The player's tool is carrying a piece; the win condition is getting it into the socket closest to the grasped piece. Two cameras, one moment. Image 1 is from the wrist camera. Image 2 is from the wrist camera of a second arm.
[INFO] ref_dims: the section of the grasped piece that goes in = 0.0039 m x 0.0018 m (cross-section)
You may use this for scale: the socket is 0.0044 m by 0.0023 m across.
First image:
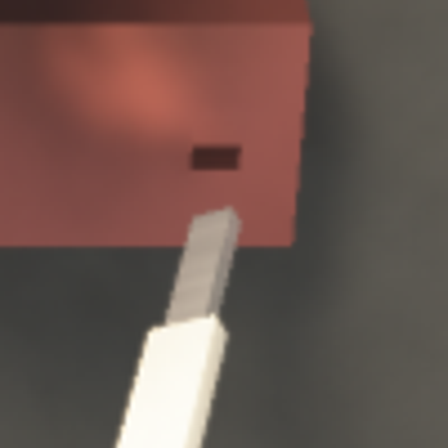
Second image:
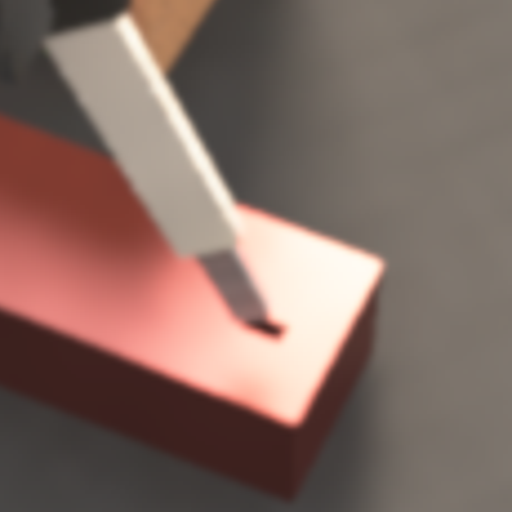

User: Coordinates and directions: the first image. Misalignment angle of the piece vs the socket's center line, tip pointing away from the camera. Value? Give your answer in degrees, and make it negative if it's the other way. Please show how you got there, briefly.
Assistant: Tip at (217, 219)
20 mm back along its center line: (174, 388)
If it were straight, that would be at (230, 347)
The difference has a component of 41.6 px farther from the camera
At about 10.27 px/mm, that's 41.6 / 10.27 = 4.1 mm
Its tail end leans asin(4.1 / 20) = 12° that way, so its tip points closer to the camera
Final answer: -12
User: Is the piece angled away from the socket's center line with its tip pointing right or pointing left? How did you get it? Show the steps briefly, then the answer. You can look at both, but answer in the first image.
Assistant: Tip at (217, 219)
20 mm back along its center line: (174, 388)
If it were straight, that would be at (230, 347)
The difference has a component of 61.2 px left
At about 12.42 px/mm, that's 61.2 / 12.42 = 4.9 mm
Its tail end leans asin(4.9 / 20) = 14° that way, so its tip points right
Final answer: Right
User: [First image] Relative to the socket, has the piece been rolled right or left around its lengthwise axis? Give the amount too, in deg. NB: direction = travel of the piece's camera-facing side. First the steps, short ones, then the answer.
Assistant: Across its tip, its midline runs from (198, 224) to (236, 214)
Matched to the socket, that would run from (195, 216) to (239, 222)
So it's rolled about 28° left
Final answer: 28° left
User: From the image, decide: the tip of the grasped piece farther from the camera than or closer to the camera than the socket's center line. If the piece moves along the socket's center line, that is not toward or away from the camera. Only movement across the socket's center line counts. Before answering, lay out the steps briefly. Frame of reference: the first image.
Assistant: The first image: tip at (217, 219), socket at (215, 158)
The second image: tip at (253, 312), socket at (265, 327)
Let g be the gap along the axis, d the offset away from the first image's camera, and s the offset to the right in the first image
s ≈ -0.4 mm
In the first image it looks 5.2 mm out along the axis: 0.48 g + 0.88 d = 5.2
In the second image it looks 1.3 mm out along the axis: 0.6 g - 0.77 d - 0.22 s = 1.3
Solving: g = 5.6 mm, d = 2.8 mm
Final answer: Farther
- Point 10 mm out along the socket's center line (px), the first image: (221, 215)
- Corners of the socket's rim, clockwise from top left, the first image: (191, 146), (241, 146), (239, 169), (190, 169)
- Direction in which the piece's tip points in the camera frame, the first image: [0.22, -0.82, 0.54]
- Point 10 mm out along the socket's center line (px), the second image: (266, 263)
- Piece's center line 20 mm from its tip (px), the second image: (189, 204)
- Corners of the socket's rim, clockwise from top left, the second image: (250, 310), (289, 326), (280, 343), (240, 328)
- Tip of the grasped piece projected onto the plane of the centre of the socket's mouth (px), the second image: (252, 348)
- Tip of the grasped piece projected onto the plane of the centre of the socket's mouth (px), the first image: (214, 186)
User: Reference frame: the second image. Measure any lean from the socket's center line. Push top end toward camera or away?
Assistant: away
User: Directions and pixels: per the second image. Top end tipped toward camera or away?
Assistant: toward
